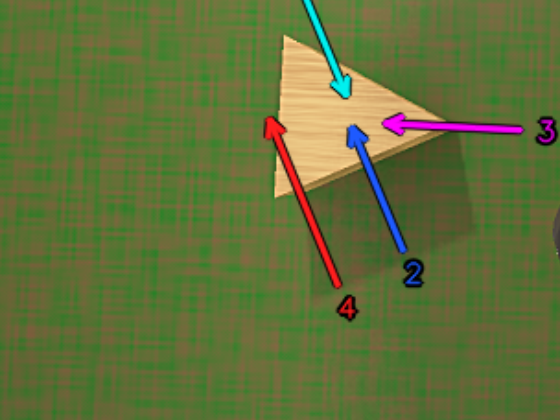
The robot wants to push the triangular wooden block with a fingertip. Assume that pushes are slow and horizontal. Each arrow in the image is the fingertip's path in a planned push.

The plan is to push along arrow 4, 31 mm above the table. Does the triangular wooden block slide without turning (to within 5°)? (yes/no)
no
